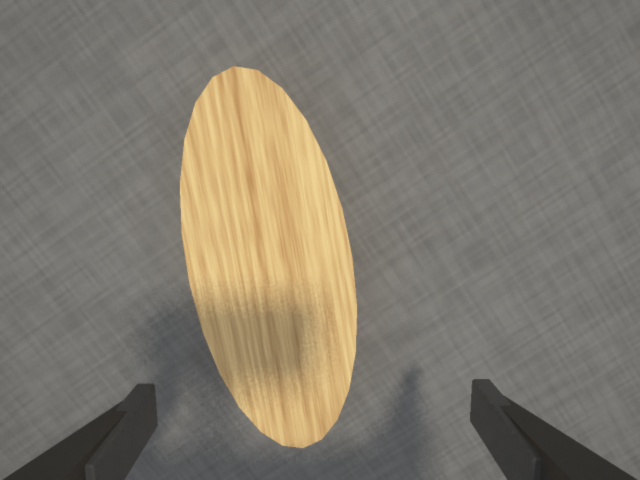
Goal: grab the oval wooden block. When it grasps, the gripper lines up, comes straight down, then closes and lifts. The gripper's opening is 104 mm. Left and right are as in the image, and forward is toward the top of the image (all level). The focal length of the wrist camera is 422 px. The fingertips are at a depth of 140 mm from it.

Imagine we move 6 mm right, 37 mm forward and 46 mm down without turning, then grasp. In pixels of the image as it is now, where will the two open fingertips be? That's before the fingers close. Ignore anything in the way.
(204, 263) and (448, 261)

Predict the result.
A finger hits the oval wooden block on the way in.

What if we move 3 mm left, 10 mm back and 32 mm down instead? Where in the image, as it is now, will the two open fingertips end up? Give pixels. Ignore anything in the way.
(180, 384) and (433, 381)

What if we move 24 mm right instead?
(229, 404) and (541, 399)

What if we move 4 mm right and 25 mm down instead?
(191, 369) and (457, 366)

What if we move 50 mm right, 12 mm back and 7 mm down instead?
(308, 423) and (599, 419)

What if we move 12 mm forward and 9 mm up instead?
(143, 385) and (483, 381)
